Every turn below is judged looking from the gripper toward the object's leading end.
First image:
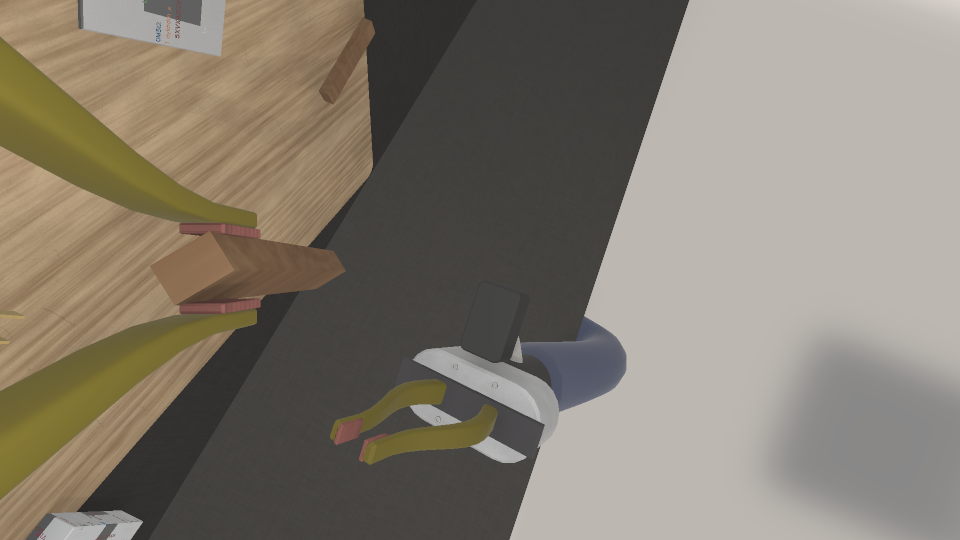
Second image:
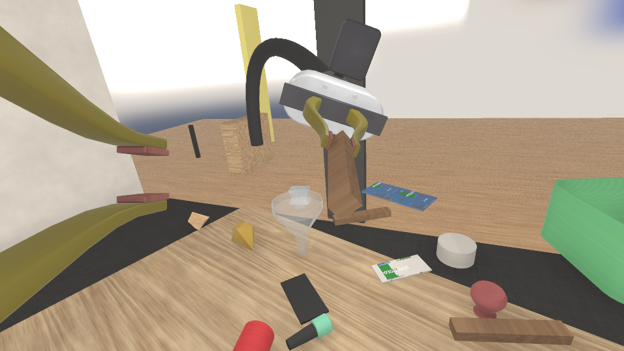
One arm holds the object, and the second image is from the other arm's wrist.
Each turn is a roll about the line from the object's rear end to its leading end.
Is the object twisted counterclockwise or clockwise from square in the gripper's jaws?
Counterclockwise
